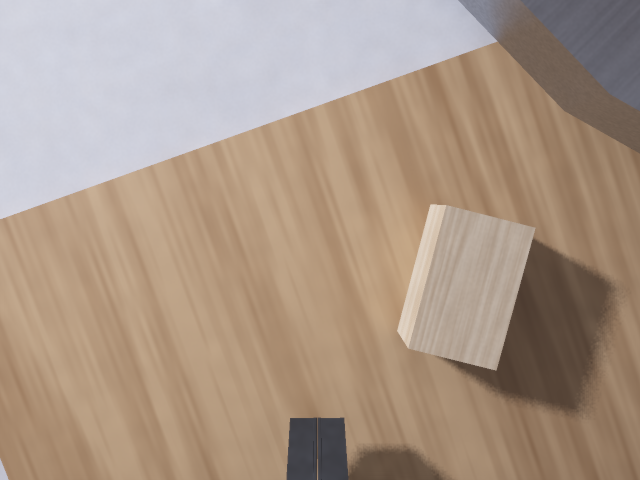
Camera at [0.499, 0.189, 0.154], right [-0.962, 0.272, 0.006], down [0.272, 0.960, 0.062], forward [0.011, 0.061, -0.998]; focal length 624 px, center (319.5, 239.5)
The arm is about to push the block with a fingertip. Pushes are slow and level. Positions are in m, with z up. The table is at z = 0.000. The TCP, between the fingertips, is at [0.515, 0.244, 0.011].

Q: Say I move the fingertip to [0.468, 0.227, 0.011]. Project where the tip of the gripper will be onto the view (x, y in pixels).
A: [490, 321]

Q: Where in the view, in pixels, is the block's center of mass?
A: [461, 282]

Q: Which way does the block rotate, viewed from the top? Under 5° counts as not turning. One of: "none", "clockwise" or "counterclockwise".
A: counterclockwise
